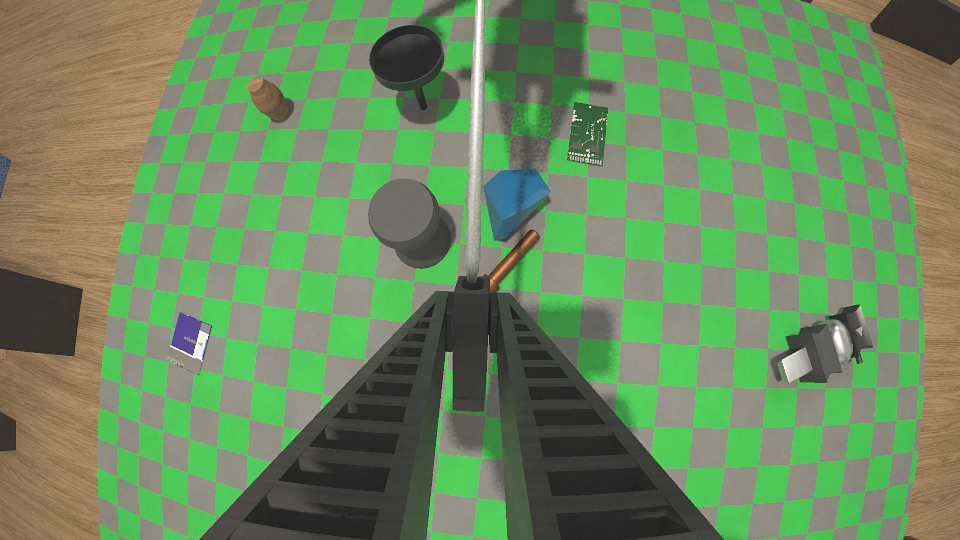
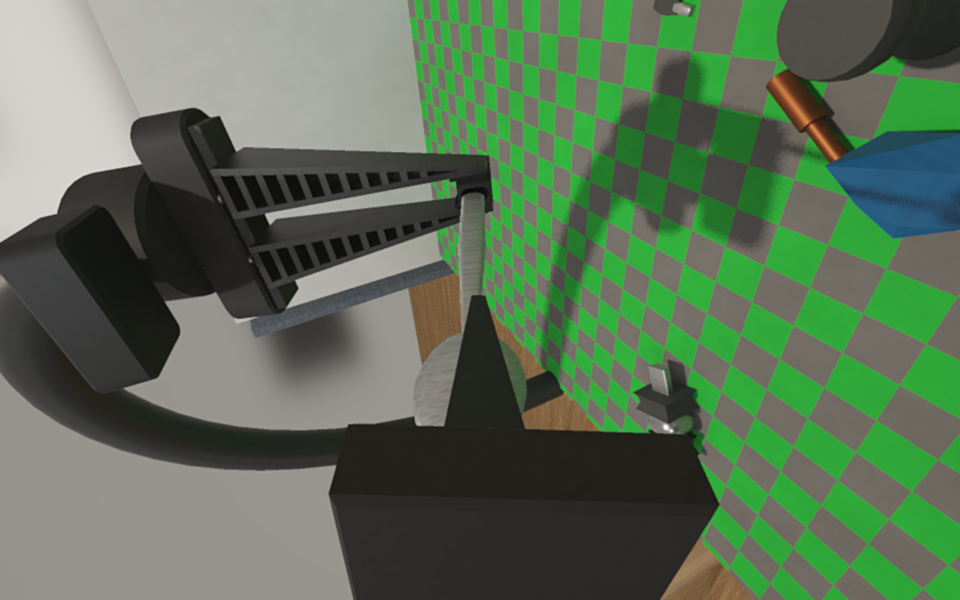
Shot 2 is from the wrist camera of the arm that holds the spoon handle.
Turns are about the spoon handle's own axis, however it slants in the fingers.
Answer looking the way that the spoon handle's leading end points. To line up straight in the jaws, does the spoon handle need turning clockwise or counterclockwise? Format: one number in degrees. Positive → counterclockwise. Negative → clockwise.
-9.5
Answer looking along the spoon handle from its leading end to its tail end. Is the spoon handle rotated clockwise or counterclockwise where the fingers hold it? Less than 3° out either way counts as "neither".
clockwise
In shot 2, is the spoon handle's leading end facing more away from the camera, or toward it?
away
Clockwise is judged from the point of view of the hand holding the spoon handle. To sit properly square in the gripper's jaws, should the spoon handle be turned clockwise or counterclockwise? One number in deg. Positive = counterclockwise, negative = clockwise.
-9.5
